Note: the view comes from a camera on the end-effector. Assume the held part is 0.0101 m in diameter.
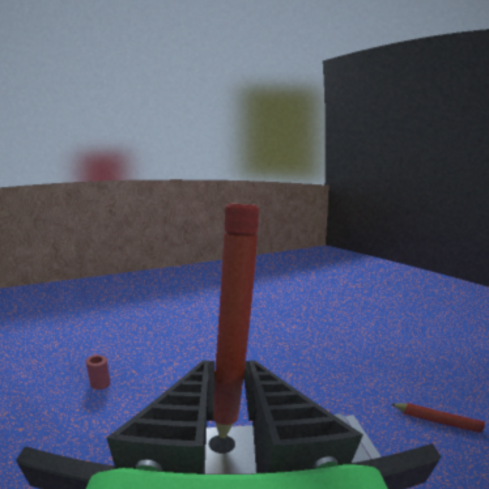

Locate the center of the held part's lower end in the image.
[222, 441]

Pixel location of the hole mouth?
[221, 443]

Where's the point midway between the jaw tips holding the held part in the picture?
[228, 365]

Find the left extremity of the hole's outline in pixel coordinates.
[208, 443]

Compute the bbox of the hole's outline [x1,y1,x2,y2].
[208, 434, 235, 453]

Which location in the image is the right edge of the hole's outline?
[235, 444]

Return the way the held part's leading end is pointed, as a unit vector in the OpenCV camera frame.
[-0.05, 0.98, 0.18]

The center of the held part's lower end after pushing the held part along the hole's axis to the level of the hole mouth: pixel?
[221, 443]

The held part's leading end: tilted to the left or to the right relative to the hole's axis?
Left

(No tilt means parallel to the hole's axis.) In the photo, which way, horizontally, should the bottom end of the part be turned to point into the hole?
Right

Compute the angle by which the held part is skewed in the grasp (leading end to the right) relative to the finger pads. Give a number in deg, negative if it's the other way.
-3

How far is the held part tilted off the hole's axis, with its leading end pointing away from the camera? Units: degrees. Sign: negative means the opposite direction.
-3

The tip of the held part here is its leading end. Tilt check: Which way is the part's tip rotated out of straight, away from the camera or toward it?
The tip is rotated 3° toward the camera.
